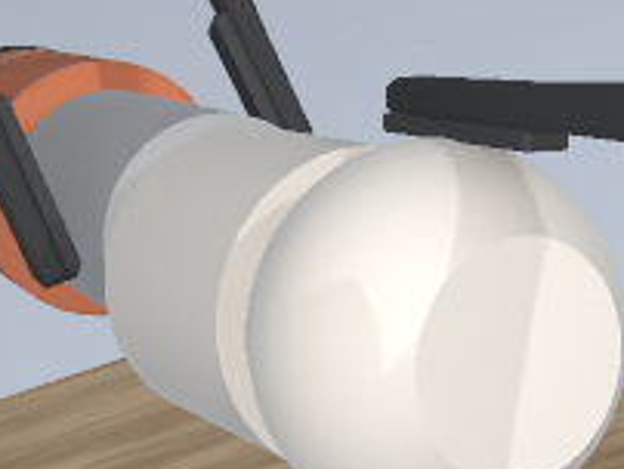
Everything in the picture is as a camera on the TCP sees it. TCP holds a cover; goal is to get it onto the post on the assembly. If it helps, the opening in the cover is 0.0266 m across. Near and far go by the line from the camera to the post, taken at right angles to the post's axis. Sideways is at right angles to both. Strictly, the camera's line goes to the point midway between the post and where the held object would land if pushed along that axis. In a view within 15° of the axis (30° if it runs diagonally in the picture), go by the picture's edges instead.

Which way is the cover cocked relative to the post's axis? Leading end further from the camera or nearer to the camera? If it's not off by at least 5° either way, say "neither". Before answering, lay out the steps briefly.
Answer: Leading end at x=237, y=270
30 mm back along its center line: x=393, y=319
If it were straight, that would be at x=354, y=322
The difference has a component of 36.2 px further from the camera
At about 10.36 px/mm, that's 36.2 / 10.36 = 3.5 mm
Its rear end leans asin(3.5 / 30) = 7° that way, so its leading end points nearer to the camera
Final answer: Nearer
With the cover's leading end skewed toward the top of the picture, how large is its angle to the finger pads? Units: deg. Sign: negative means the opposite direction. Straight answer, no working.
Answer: 0
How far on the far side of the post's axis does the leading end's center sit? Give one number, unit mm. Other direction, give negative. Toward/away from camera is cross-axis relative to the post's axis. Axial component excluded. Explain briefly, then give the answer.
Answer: Leading end at x=237, y=270, post at x=227, y=237
Gap along the axis ≈ 2.5 mm
Pushed straight on, it lands at x=229, y=266
Its miss has a component of 13.0 px further from the camera
Scale that way ≈ 8.99 px/mm
Offset = 13.0 / 8.99 = 1.4 mm
Final answer: 1.4
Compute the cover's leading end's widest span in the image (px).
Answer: 293 px
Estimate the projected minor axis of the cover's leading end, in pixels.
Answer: 255 px
